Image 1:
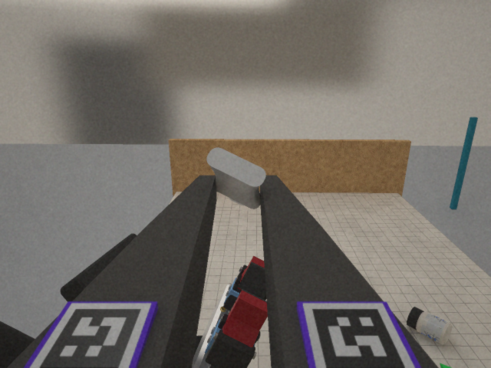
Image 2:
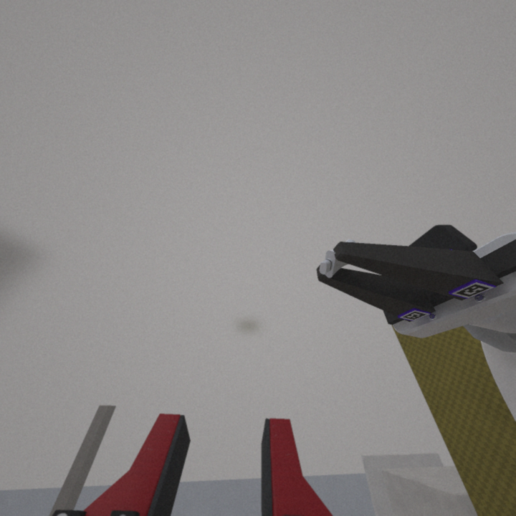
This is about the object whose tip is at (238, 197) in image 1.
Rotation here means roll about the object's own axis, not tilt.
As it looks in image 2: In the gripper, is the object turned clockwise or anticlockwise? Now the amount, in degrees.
28° anticlockwise
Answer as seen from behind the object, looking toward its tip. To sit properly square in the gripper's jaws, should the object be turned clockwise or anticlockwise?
Anticlockwise
